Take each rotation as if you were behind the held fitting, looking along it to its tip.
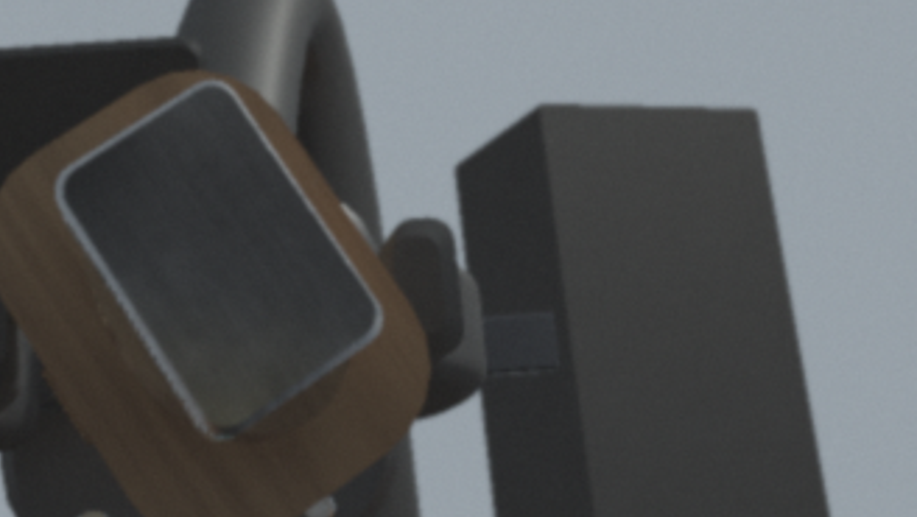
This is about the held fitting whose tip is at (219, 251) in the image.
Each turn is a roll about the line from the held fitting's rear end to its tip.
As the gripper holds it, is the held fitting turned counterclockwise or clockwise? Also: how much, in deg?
clockwise, 30.1°
